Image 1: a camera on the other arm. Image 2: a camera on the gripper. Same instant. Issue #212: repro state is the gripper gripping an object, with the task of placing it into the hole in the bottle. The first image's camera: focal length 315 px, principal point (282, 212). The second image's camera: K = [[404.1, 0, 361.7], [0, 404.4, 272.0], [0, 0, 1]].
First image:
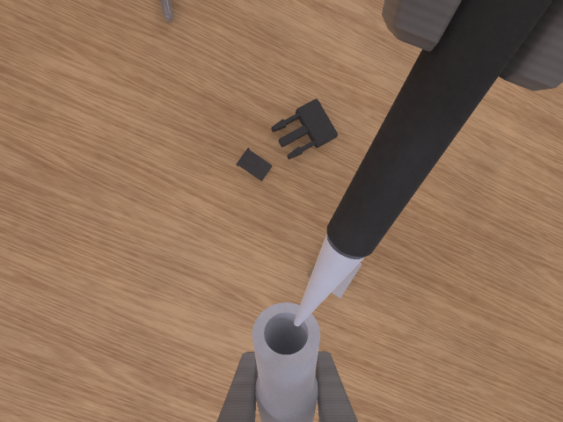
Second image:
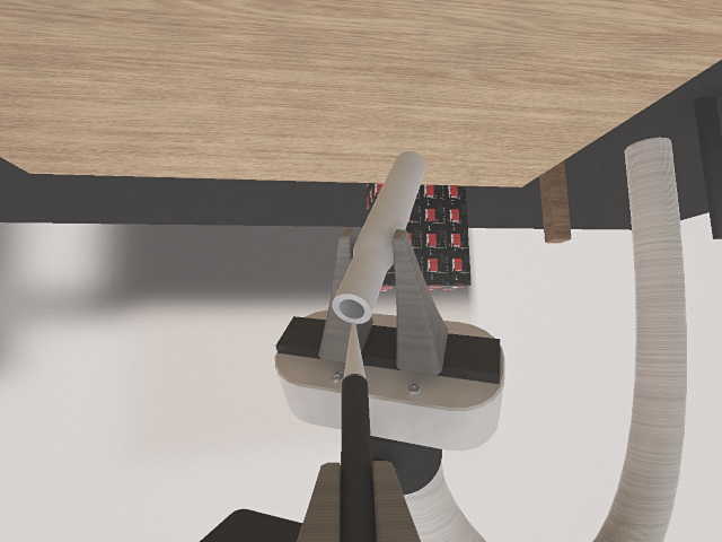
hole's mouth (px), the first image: (286, 332)
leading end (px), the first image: (297, 323)
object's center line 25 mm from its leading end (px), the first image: (353, 231)
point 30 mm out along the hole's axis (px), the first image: (285, 228)
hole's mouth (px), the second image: (351, 309)
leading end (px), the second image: (353, 323)
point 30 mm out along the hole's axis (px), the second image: (321, 383)
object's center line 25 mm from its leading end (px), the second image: (354, 387)
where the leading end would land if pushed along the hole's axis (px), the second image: (358, 311)
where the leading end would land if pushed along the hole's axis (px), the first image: (296, 337)

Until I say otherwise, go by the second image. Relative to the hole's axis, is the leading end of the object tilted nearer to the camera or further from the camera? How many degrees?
9° further

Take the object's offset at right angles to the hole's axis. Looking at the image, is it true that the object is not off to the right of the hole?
No

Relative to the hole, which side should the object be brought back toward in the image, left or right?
Left

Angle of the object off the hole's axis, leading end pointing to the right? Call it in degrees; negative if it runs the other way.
-15
